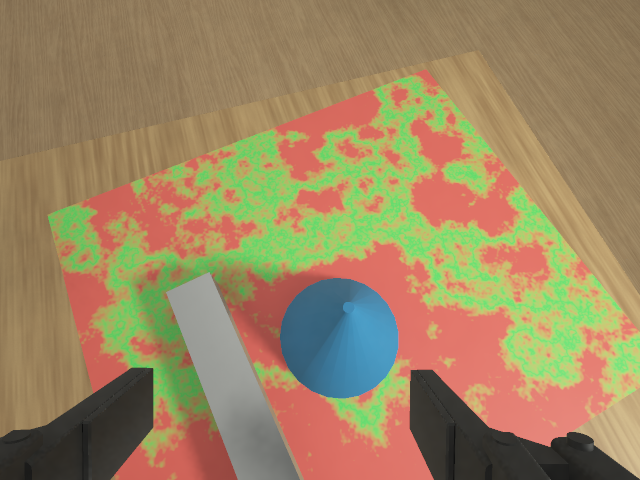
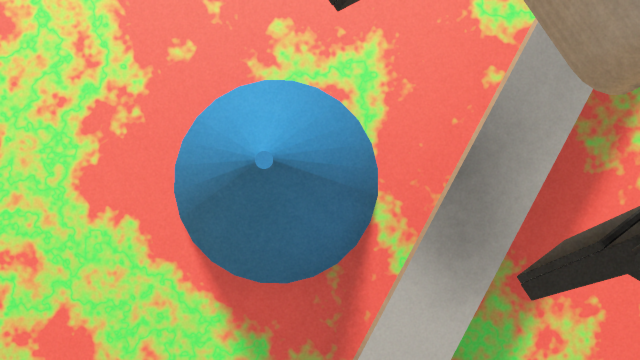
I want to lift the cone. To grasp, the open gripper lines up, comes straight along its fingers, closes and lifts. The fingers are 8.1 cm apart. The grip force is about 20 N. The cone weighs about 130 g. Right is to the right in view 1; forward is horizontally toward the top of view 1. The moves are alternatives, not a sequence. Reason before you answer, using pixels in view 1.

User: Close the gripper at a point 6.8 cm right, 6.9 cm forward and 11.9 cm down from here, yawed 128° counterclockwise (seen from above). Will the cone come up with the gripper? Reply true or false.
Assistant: Open fingertips: (361, 247) and (443, 341)
Their height above the table: 2.0 cm
Way in: clear.
Between the pads: nothing. They close 1.1 cm short of it.
Answer: false

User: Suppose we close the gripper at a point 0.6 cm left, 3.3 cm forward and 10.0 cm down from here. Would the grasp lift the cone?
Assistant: Open fingertips: (216, 342) and (355, 343)
Their height above the table: 3.9 cm
Way in: a finger hits the cone at (359, 334).
Answer: No
